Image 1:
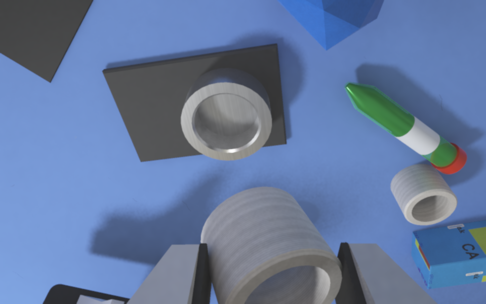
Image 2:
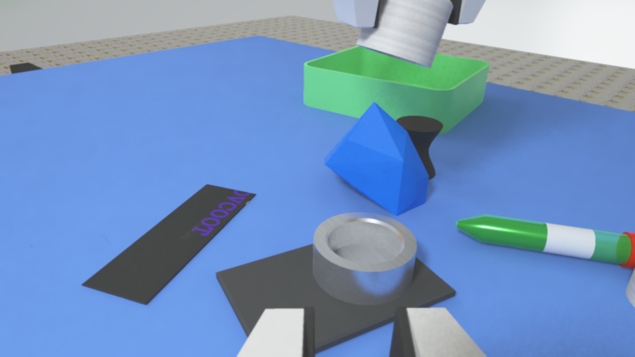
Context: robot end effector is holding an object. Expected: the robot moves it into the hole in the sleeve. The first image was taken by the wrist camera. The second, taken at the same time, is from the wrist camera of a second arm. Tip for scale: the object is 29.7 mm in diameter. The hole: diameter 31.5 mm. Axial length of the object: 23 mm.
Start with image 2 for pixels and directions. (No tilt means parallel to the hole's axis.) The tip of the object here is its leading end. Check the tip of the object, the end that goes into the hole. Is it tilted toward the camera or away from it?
Toward the camera
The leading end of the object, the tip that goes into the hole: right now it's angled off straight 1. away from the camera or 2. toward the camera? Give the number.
2
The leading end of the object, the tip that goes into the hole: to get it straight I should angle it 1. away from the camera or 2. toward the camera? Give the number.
1
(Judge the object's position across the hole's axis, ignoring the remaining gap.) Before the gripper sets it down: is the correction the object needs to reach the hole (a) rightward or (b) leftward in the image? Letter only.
b
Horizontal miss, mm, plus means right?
4.8 mm
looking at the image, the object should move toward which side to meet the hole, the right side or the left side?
the left side
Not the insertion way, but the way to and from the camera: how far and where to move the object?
14.7 mm closer to the camera
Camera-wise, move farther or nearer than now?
Nearer
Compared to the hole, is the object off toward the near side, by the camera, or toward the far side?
Toward the far side, 14.7 mm.
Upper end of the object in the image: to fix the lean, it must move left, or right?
left
